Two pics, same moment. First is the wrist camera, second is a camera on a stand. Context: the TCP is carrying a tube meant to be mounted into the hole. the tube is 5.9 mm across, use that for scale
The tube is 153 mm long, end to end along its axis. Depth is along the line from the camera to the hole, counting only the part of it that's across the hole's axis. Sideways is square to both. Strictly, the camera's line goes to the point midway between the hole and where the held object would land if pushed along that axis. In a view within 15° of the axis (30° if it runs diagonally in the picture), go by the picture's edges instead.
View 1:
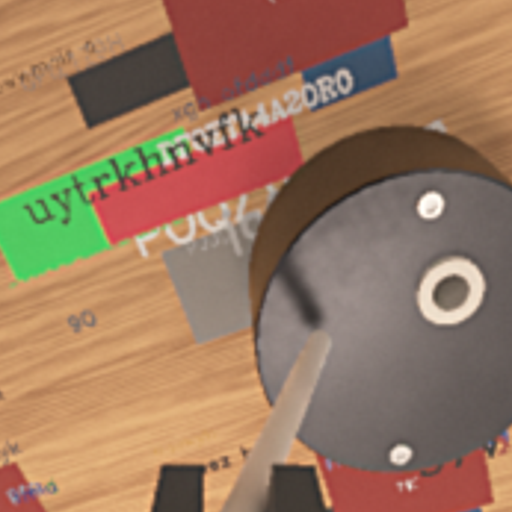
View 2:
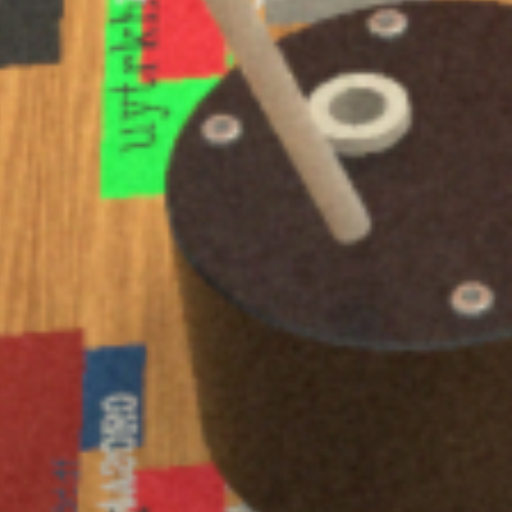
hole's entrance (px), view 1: (451, 293)
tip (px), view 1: (319, 342)
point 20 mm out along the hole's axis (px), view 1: (470, 325)
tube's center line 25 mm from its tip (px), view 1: (308, 366)
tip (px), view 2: (351, 226)
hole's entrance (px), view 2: (357, 106)
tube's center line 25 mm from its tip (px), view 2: (294, 122)
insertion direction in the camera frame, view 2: [0.02, 0.75, 0.66]
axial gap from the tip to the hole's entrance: 5.2 mm
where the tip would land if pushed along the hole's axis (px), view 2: (354, 252)
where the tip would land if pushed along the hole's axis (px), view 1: (317, 333)
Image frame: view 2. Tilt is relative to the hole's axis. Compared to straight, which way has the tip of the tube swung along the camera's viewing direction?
Away from the camera
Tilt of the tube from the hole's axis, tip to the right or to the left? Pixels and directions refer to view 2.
right
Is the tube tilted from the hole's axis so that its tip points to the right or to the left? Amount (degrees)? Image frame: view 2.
right, 15 degrees
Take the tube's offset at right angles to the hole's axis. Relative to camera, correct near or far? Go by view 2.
Far
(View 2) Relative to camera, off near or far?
Near
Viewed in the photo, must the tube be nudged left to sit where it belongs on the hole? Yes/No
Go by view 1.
No
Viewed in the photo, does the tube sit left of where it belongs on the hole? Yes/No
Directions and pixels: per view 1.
Yes
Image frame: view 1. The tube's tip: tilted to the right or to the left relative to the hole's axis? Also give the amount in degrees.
right, 6 degrees
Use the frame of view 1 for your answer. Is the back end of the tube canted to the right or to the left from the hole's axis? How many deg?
left, 6 degrees
